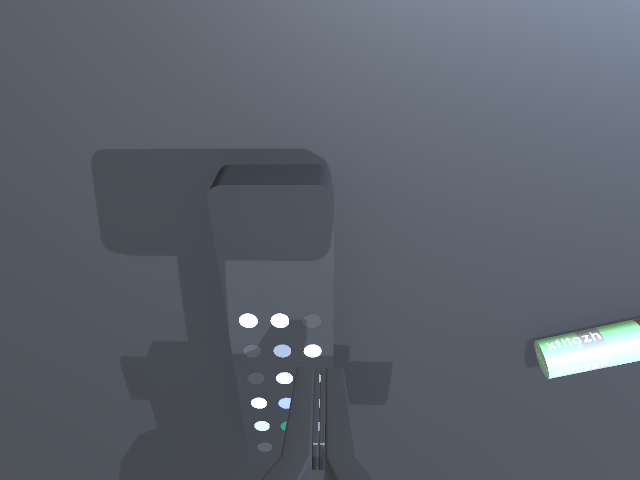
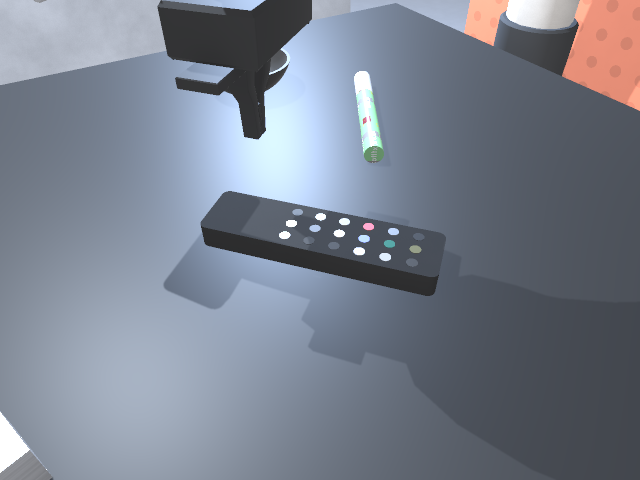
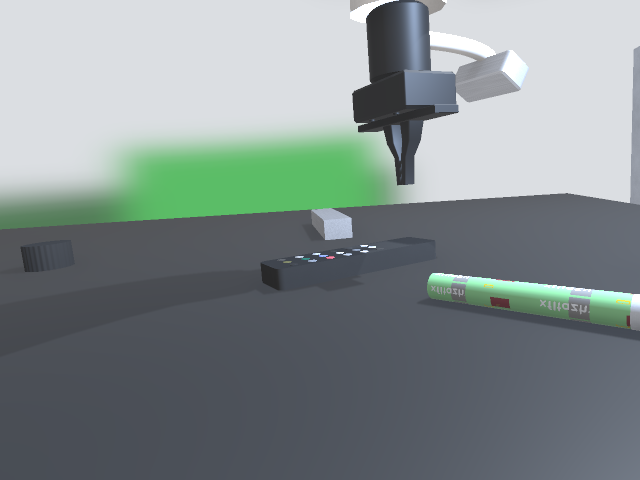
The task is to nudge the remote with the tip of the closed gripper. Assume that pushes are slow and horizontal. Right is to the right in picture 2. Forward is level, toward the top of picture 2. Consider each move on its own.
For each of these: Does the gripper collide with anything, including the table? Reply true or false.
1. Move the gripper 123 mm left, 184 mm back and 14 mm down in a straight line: false
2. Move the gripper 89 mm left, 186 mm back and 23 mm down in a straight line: false
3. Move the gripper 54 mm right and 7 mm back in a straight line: false
